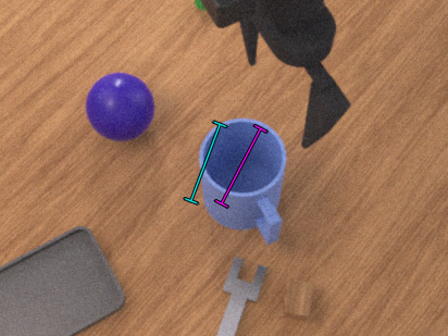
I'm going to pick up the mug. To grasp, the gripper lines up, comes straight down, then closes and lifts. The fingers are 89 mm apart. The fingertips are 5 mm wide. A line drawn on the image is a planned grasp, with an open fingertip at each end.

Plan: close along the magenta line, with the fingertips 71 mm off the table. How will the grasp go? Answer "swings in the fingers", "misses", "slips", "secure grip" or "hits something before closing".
secure grip
